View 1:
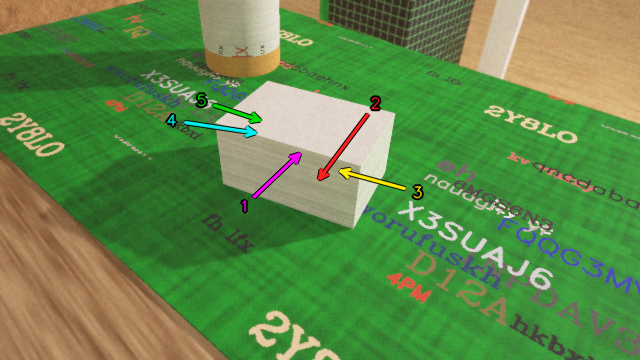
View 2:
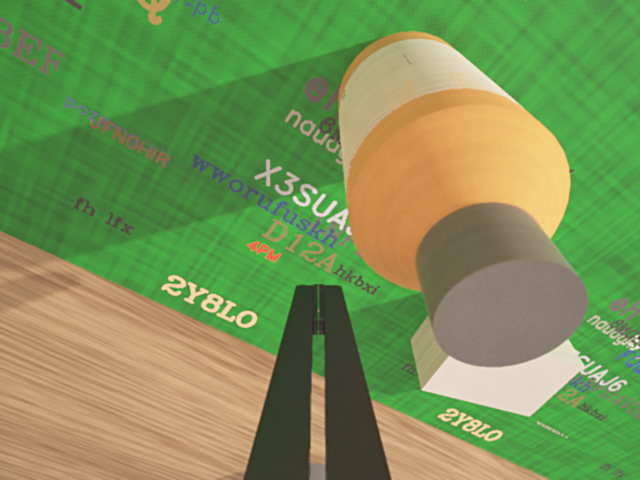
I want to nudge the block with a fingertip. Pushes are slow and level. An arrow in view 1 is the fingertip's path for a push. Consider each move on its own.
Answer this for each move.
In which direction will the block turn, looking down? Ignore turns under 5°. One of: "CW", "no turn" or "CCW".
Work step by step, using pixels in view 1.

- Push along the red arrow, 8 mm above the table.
Center of mass: (307, 149)
Path: (367, 114) to (319, 178)
Looking along the push, its line passes 10 mm left of the center of mass.
Pushing on the left turns it clockwise.
Answer: CW

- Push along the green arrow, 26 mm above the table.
Center of mass: (307, 149)
Path: (214, 105) to (259, 120)
The line of the push goes through the center of mass.
That leaves almost no lever to turn it.
Answer: no turn
